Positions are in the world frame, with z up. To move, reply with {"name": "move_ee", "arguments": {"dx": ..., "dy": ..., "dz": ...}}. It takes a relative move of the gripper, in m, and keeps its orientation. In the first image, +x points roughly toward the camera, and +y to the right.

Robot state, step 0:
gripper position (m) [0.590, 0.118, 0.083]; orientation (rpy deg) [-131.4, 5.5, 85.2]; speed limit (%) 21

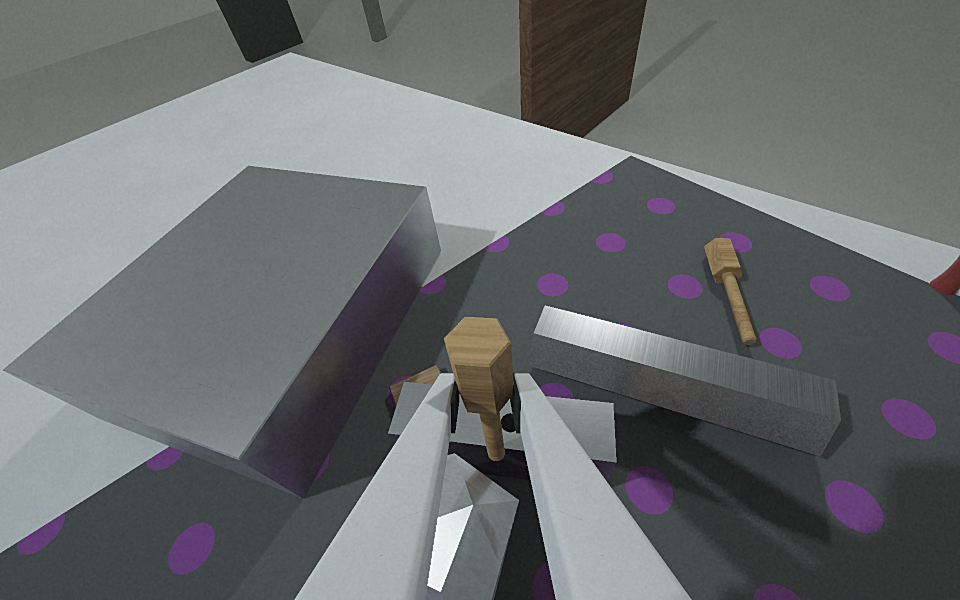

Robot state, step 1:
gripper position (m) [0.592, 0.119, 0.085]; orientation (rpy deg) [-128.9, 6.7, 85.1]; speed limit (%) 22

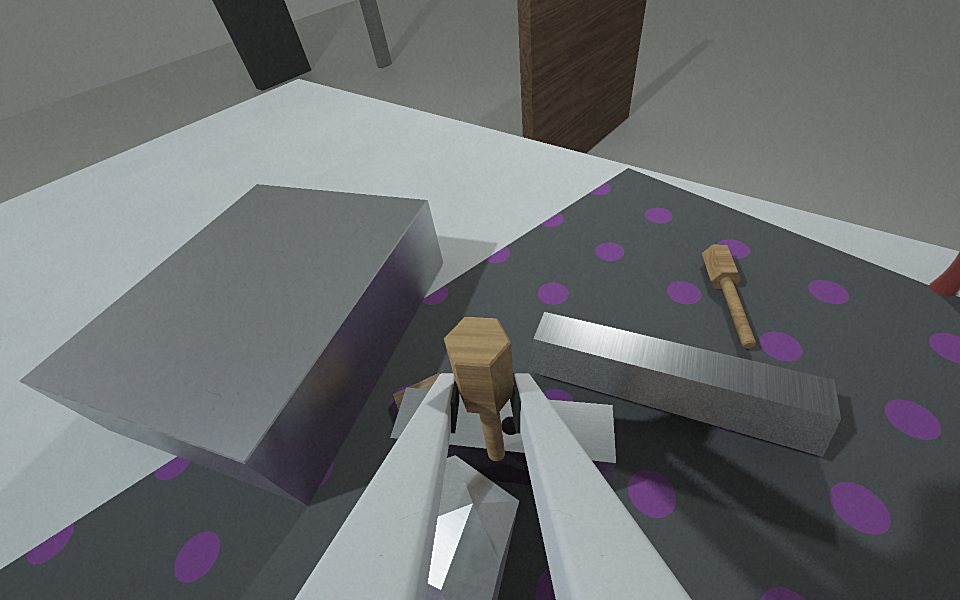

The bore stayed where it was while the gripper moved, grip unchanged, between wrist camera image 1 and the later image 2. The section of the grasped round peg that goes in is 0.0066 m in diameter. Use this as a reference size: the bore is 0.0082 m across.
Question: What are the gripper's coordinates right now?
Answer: [0.592, 0.119, 0.085]
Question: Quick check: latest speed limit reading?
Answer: 22%
